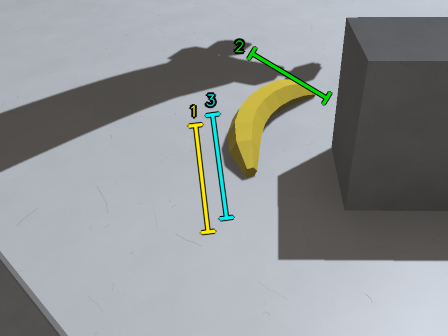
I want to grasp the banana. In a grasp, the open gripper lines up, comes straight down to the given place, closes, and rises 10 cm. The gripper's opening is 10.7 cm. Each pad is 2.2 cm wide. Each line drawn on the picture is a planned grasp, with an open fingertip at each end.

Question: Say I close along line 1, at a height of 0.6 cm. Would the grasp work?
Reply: No.
